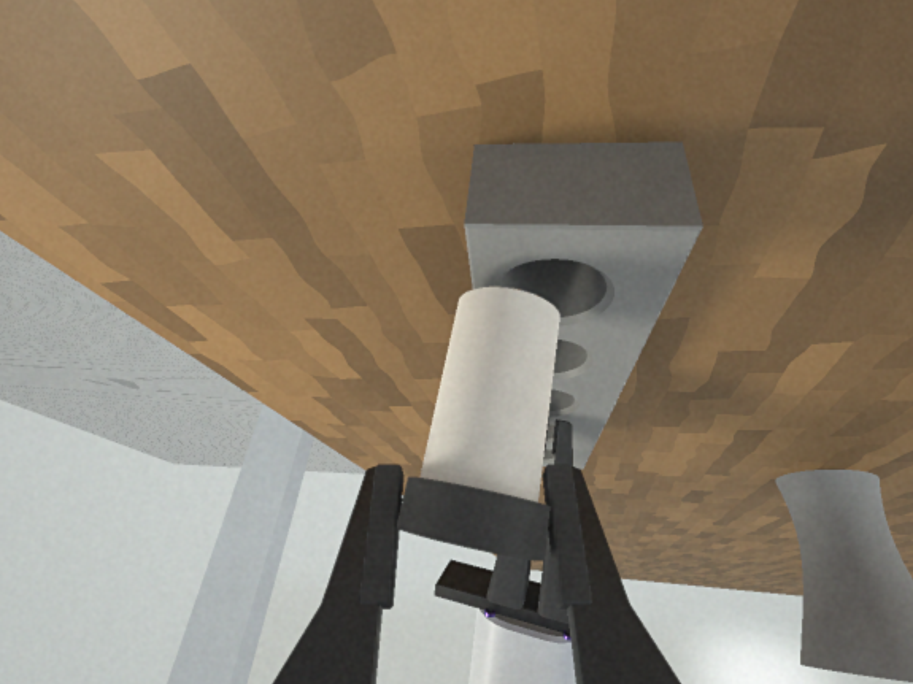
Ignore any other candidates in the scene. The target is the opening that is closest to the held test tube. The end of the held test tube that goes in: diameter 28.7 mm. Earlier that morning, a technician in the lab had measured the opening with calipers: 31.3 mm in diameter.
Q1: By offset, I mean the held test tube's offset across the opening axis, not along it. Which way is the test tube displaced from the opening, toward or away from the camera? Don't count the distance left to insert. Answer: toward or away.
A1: toward
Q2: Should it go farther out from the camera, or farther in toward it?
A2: Farther out from the camera, 3.7 mm.
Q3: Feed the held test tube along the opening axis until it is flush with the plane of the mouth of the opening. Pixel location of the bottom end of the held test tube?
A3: (509, 288)
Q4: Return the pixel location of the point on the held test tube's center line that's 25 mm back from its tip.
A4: (494, 394)
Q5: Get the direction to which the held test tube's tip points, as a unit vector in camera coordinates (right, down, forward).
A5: [0.19, -0.89, 0.41]
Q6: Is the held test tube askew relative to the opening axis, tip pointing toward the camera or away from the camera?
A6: toward
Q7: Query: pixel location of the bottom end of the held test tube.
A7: (508, 308)
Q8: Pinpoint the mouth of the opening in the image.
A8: (551, 296)
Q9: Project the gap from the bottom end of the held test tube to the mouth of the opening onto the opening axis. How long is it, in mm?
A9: 6.9 mm
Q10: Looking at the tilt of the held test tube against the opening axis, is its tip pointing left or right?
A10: right
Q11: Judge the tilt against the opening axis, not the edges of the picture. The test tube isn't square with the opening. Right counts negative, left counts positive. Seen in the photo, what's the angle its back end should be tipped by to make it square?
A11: -6.5°
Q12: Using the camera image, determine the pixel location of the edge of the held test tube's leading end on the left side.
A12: (464, 302)
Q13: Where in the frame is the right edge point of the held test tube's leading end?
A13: (554, 314)
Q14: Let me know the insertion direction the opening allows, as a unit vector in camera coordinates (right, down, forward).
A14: [0.10, -0.83, 0.55]
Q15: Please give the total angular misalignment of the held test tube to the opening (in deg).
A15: 9.9
